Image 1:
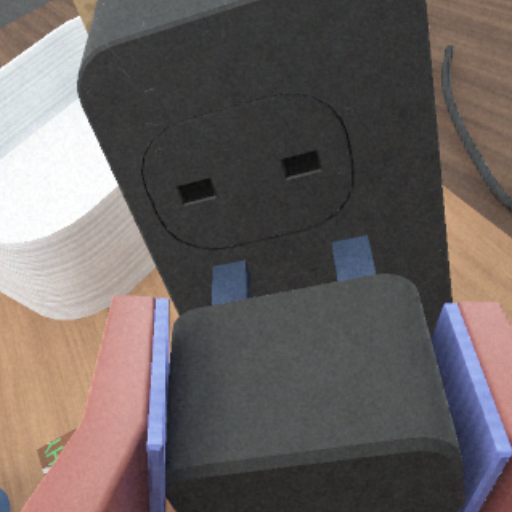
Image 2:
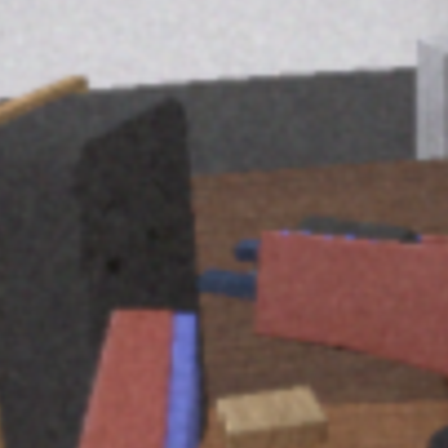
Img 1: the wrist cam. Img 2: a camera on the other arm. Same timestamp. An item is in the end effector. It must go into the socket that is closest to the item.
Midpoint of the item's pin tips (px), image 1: (290, 257)
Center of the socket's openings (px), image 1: (248, 179)
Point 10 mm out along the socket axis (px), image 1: (251, 208)
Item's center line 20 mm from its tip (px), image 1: (297, 340)
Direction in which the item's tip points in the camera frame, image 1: [0.05, -0.71, 0.70]
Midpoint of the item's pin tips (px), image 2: (220, 263)
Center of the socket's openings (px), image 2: (135, 250)
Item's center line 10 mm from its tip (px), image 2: (255, 268)
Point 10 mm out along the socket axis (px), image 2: (168, 254)
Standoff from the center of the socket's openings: 22.2 mm
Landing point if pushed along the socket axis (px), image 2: (146, 255)
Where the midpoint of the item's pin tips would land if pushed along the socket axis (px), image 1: (279, 186)

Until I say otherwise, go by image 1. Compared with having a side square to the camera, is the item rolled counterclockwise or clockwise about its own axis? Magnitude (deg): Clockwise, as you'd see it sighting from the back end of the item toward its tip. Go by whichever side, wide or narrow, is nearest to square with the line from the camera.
8° counterclockwise

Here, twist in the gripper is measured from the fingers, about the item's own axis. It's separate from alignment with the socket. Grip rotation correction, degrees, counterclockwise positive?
-18°

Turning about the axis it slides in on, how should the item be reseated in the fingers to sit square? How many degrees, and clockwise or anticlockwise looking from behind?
18 degrees clockwise

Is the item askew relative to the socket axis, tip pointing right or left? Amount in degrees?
2° right

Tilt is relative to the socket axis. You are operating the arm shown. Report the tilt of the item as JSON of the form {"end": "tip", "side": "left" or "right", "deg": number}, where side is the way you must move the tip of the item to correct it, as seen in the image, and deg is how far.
{"end": "tip", "side": "left", "deg": 2}

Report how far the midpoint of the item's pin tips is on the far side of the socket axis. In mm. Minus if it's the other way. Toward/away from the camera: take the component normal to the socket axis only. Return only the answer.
+2.8

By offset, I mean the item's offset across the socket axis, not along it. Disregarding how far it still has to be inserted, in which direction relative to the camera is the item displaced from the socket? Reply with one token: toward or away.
away

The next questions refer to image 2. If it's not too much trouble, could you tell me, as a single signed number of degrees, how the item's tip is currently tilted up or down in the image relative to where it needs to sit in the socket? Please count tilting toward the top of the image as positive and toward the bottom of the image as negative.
+2°

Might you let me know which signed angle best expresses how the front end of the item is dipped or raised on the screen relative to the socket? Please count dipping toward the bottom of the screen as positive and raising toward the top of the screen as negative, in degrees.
-2°

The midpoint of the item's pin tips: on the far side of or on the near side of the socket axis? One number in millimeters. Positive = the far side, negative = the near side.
+6.7

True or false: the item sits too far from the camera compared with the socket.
True
